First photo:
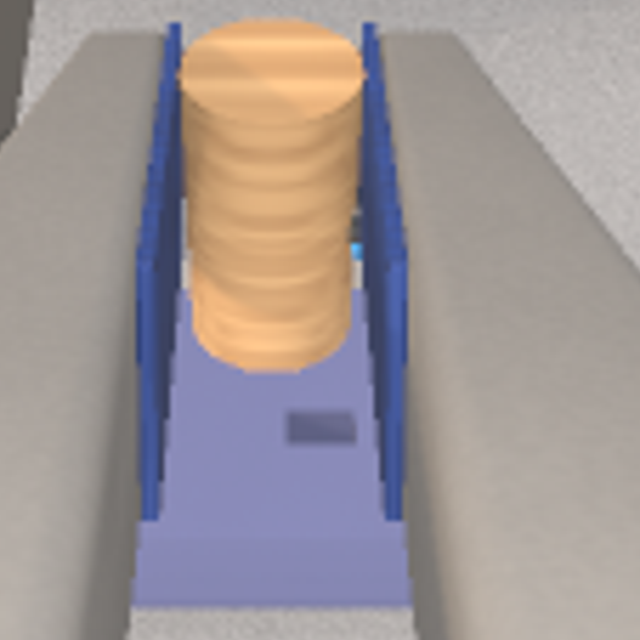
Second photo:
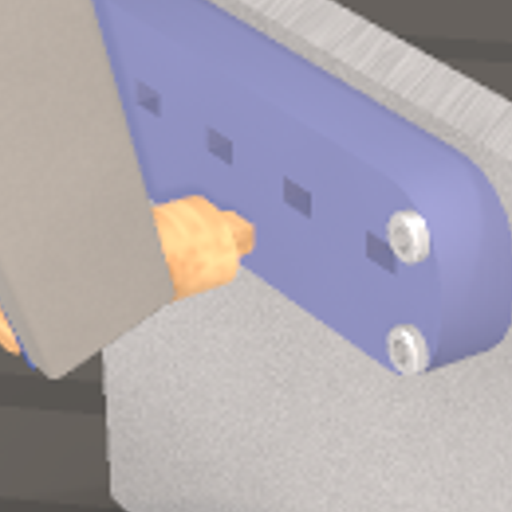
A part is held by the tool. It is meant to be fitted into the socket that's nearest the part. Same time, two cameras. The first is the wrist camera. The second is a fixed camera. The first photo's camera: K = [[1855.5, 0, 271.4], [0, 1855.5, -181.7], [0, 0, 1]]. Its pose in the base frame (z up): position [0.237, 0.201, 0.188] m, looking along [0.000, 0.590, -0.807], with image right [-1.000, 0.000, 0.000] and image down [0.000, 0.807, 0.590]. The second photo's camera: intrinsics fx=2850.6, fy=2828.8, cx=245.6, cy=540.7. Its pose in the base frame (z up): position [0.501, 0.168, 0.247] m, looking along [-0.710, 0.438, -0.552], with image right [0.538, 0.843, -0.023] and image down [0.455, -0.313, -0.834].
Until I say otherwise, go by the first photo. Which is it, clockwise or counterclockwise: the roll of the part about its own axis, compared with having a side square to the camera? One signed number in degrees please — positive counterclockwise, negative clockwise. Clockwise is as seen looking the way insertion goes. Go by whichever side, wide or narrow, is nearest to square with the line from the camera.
0
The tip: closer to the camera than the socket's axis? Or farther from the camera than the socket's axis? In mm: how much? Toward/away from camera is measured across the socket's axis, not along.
closer, 0.7 mm
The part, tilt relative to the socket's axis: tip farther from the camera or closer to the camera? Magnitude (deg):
0 deg
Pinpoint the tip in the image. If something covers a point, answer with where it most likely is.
[271, 357]
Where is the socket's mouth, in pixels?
[320, 427]
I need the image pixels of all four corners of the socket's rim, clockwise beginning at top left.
[285, 410], [354, 410], [356, 445], [285, 445]
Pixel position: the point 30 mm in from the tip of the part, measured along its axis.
[271, 105]
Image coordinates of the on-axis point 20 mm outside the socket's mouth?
[324, 279]
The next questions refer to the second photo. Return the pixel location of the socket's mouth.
[297, 197]
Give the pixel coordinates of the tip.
[244, 228]
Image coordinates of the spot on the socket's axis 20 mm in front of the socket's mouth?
[159, 240]
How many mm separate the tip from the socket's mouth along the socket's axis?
10.6 mm
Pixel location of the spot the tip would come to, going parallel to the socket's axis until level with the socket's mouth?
[316, 206]
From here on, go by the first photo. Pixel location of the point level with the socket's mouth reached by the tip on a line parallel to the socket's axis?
[271, 433]
